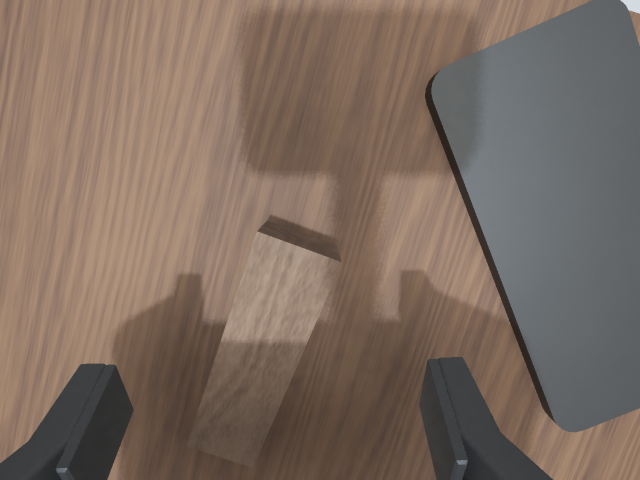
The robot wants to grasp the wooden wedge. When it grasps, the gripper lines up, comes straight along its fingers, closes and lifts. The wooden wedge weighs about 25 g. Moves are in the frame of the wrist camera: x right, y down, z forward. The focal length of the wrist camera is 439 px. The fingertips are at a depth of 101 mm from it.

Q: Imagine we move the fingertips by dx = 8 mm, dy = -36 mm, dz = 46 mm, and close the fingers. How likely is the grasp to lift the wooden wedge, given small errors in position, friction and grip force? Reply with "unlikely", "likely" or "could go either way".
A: could go either way
